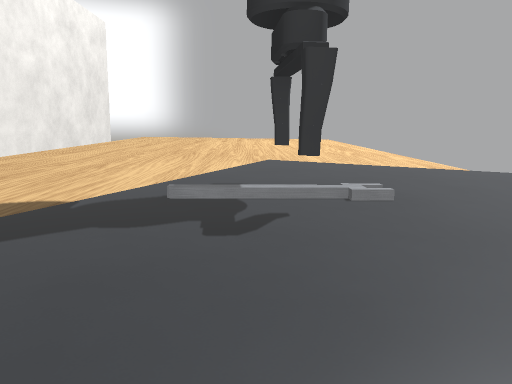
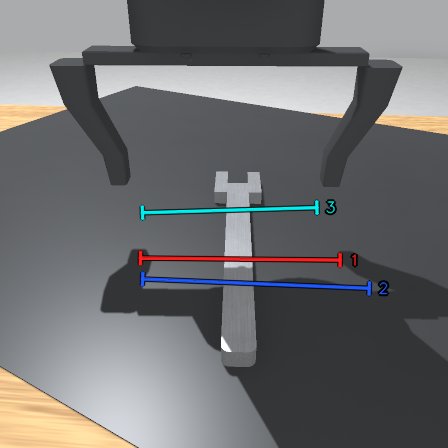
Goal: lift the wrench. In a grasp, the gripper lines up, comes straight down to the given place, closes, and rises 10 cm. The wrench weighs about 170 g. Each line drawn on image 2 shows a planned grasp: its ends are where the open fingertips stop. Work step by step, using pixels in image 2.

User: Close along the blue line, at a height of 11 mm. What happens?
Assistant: Open fingertips: (142, 278) and (369, 288)
Way in: clear.
Between the pads: nothing. They close 3 mm short of it.
Answer: The fingers miss it, and close on air.
